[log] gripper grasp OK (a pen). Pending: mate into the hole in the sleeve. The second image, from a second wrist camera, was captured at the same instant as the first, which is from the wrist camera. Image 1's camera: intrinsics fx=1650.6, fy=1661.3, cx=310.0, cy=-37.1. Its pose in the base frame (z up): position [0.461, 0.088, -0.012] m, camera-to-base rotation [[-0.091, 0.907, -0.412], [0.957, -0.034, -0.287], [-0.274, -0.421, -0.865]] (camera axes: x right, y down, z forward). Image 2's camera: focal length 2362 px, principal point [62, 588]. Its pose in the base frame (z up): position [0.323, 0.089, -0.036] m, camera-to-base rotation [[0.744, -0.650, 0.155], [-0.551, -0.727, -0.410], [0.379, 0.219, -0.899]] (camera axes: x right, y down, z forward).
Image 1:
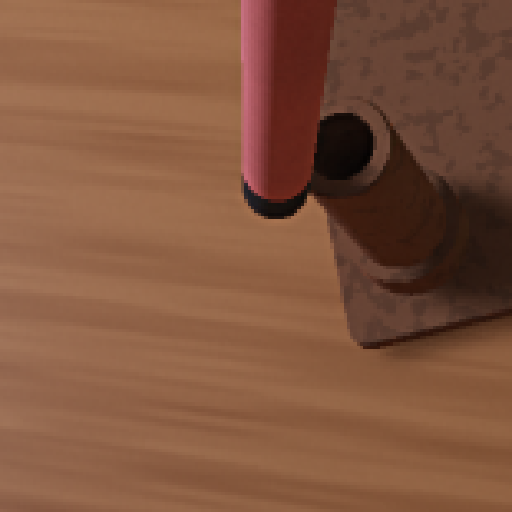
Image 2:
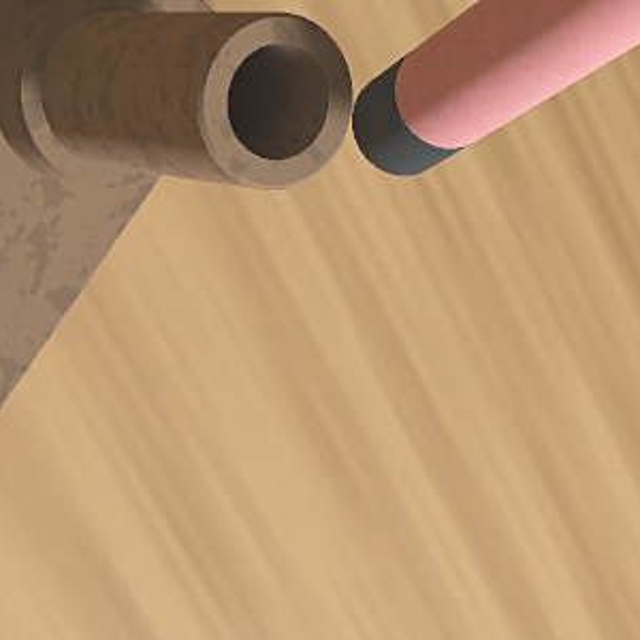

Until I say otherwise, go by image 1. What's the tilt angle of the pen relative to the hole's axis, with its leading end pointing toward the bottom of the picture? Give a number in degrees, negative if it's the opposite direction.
-4

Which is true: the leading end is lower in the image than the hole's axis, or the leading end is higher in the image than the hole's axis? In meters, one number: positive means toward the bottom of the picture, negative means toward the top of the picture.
0.006

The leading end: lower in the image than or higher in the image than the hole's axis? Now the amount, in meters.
0.006 m lower

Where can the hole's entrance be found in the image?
[340, 146]

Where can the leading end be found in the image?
[275, 188]

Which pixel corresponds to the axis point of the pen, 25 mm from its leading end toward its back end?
[279, 135]

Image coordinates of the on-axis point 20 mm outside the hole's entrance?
[297, 92]

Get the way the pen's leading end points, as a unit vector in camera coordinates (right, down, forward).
[-0.04, 0.37, 0.93]

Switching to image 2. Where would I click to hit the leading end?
[397, 126]

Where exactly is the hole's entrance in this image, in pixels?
[278, 102]

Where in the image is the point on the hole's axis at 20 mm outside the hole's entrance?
[402, 111]

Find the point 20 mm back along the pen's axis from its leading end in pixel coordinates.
[492, 63]

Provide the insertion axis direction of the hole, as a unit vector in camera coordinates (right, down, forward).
[-0.38, -0.22, 0.90]

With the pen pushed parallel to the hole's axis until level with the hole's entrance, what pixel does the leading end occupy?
[382, 125]

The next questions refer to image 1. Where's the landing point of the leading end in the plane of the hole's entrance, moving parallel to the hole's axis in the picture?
[281, 194]

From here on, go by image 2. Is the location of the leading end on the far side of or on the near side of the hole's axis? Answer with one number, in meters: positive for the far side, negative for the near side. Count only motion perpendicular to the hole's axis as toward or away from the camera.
0.010
